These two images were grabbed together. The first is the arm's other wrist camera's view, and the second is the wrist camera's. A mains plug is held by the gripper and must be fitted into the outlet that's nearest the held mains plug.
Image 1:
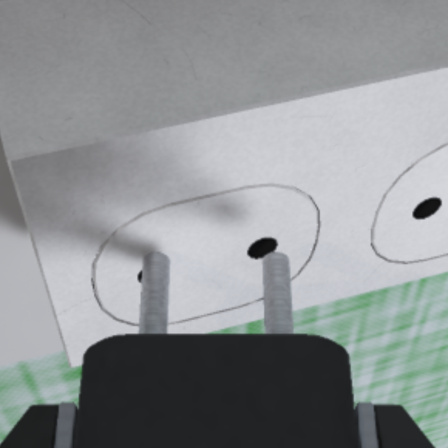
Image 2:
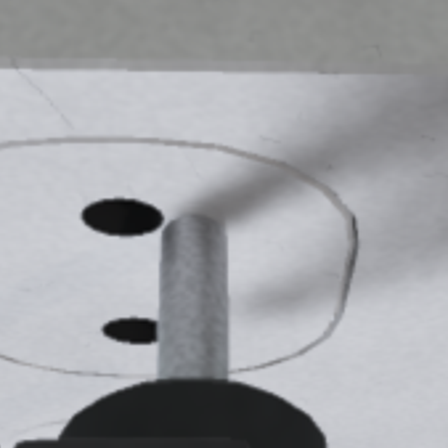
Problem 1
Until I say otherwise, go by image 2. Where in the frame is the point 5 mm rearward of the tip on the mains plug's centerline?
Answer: (194, 382)
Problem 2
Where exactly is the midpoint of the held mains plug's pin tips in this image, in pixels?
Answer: (194, 326)
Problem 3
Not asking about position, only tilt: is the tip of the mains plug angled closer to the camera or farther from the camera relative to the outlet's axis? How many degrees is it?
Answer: farther, 17°
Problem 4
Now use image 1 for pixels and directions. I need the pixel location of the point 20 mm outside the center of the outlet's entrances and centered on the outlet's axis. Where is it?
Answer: (246, 358)
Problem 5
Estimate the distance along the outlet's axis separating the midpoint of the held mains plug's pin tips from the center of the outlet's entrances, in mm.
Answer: 3 mm
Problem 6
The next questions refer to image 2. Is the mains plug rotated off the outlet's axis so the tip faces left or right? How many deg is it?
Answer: 0°
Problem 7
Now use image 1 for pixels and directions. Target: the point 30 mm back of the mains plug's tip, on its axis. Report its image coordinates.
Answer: (216, 424)
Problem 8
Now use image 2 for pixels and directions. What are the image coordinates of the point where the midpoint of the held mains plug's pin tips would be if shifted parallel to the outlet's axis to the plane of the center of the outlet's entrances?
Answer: (195, 282)
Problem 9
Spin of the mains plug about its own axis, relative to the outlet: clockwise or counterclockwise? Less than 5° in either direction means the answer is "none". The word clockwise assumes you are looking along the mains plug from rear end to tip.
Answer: none
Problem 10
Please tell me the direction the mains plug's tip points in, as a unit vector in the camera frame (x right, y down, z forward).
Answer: [0.00, -0.77, 0.63]
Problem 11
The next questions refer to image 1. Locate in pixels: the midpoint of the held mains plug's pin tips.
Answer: (216, 258)
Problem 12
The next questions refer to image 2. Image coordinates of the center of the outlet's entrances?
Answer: (130, 279)
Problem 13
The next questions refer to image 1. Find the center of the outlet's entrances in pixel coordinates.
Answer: (208, 261)
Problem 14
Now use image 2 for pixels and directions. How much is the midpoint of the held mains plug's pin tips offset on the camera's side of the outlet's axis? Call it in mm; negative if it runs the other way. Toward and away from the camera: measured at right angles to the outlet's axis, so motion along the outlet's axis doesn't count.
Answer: 0
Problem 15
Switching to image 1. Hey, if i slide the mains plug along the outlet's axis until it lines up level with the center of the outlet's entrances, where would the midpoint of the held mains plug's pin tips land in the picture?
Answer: (209, 242)
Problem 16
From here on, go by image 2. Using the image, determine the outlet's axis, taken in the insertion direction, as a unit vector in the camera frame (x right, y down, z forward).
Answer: [0.02, -0.93, 0.38]
